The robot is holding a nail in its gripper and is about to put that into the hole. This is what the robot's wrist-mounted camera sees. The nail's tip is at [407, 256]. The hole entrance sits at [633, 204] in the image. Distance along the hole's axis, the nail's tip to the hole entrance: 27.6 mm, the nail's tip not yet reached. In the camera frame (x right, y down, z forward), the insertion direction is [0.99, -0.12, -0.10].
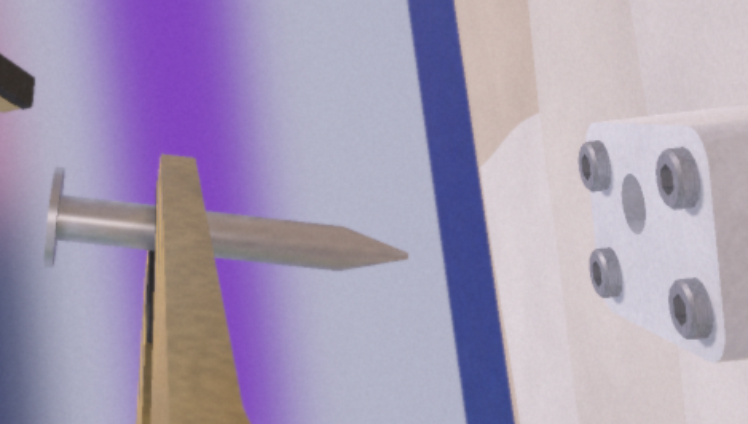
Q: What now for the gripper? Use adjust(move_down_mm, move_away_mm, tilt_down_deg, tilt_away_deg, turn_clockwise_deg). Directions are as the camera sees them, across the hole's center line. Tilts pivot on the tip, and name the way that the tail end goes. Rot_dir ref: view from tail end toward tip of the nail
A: adjust(-3.1, 4.2, 13, 8, 0)
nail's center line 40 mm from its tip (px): [68, 218]
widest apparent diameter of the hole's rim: 61 px
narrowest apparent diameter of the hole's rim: 23 px
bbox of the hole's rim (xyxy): [621, 173, 645, 234]
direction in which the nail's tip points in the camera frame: [0.99, 0.11, 0.02]
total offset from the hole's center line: 5.3 mm
